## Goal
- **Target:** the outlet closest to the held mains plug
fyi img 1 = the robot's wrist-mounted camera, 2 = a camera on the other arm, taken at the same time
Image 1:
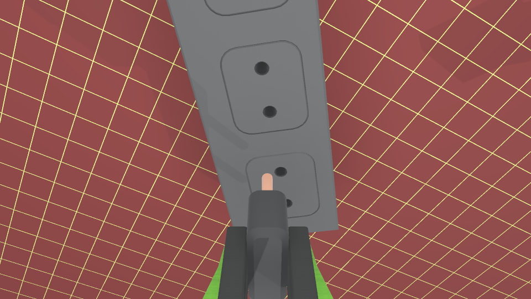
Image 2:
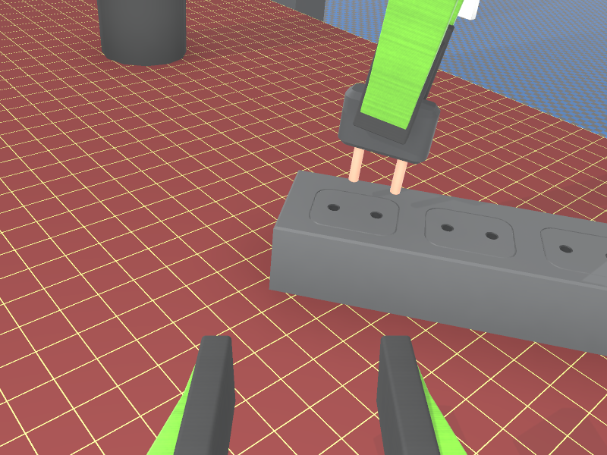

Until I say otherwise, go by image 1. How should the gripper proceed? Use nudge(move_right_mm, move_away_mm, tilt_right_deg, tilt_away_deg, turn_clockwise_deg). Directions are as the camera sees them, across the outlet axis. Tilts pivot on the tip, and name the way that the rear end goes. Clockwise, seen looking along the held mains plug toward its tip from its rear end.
nudge(7.3, 5.1, -1, 2, -9)

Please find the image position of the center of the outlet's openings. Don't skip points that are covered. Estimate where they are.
[283, 188]

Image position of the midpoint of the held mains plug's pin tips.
[267, 194]

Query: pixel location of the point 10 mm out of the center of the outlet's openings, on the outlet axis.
[284, 203]

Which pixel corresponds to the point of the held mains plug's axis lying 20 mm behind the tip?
[267, 227]

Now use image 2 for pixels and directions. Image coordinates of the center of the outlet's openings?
[355, 211]

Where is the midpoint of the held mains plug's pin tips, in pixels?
[373, 186]

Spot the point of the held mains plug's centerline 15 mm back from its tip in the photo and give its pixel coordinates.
[380, 156]

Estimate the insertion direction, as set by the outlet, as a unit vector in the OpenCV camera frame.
[-0.09, 0.82, 0.57]

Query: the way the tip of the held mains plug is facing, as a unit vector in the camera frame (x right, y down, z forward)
[-0.12, 0.80, 0.59]

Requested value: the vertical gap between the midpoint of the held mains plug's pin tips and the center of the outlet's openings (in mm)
10.2 mm

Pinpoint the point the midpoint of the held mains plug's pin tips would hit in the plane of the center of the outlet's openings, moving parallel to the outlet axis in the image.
[370, 205]

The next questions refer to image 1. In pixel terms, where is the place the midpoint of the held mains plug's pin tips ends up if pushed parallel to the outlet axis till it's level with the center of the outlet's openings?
[267, 179]

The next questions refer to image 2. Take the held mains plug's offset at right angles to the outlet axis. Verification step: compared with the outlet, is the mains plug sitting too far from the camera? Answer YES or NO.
YES

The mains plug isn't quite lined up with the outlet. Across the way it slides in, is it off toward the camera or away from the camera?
away
